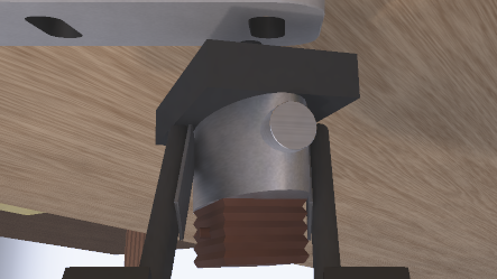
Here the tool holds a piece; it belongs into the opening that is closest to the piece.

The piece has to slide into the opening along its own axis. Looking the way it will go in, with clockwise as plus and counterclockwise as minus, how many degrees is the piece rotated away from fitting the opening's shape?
+21°
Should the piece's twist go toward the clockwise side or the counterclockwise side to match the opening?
counterclockwise
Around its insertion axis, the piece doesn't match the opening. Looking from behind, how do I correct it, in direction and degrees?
Counter-clockwise by 21°
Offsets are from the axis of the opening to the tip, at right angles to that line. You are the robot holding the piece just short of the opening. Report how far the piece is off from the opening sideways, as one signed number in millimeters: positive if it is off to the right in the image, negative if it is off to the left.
-5.9 mm
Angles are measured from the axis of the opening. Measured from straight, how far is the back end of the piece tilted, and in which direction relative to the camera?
8°, toward the camera
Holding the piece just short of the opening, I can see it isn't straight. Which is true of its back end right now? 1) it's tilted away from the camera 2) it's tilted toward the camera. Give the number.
2
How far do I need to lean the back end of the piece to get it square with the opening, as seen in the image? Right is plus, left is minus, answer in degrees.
-2°
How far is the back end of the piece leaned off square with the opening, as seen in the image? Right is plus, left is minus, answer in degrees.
2°
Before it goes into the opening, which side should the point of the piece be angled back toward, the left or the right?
It should be angled back toward the right.
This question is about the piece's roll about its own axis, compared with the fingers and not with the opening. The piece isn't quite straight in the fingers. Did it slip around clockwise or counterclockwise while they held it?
It slipped around clockwise, 21 degrees.
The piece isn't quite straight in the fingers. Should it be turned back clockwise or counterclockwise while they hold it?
It should be turned back counterclockwise, 21 degrees.
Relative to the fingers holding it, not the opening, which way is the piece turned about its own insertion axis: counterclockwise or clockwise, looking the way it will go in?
Clockwise
